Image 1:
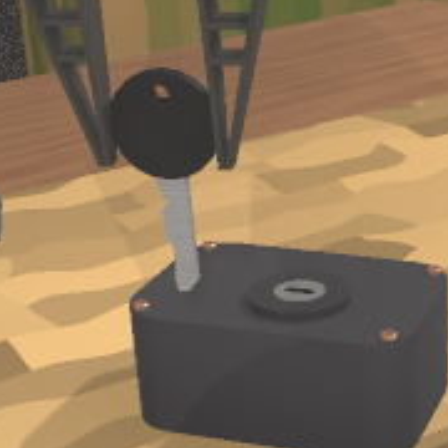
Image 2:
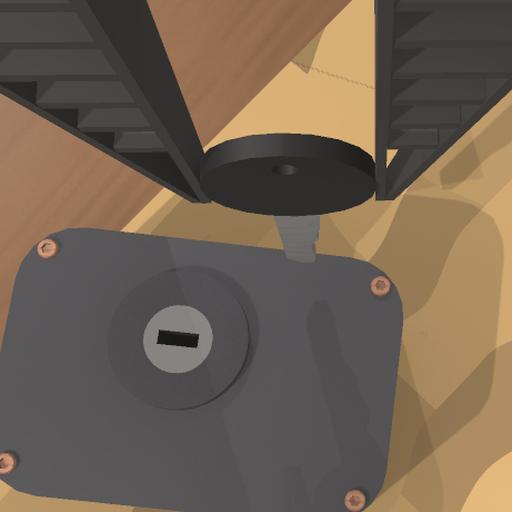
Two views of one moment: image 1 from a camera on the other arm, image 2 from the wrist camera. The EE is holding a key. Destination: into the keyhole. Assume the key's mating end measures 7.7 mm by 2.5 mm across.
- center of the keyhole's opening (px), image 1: x=299, y=290
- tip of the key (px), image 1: x=185, y=289
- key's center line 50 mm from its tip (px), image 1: x=162, y=100
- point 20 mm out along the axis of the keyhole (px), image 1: x=296, y=220
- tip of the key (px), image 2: x=307, y=256
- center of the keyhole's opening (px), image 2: x=178, y=338
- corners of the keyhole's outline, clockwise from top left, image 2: x=159, y=329, x=199, y=334, x=197, y=348, x=156, y=343
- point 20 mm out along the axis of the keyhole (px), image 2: x=154, y=322
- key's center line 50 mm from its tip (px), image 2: x=285, y=164
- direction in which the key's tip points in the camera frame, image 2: [-0.06, 0.26, 0.96]
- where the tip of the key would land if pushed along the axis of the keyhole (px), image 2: x=309, y=262
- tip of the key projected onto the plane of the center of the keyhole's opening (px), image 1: x=187, y=308
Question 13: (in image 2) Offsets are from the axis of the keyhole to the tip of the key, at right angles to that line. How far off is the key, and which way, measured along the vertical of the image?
15.9 mm toward the top
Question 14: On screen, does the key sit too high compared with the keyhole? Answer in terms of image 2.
Yes
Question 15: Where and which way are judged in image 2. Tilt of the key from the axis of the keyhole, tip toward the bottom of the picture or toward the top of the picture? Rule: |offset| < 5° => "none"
none
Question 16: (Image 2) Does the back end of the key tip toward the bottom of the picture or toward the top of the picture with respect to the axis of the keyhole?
up
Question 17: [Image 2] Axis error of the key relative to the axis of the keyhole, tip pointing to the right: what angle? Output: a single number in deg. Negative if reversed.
-1
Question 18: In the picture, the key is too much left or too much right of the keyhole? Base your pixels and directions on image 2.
Too much right
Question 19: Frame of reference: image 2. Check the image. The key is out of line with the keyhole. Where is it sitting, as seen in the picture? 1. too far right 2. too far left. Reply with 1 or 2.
1
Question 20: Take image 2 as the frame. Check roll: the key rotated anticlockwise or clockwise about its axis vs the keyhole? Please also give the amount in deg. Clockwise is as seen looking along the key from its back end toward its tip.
anticlockwise, 8°
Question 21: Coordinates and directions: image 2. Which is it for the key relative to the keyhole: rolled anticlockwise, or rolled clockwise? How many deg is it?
anticlockwise, 8°
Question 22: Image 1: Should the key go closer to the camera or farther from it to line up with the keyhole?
Farther
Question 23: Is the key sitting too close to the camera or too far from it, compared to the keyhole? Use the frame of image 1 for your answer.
Too close
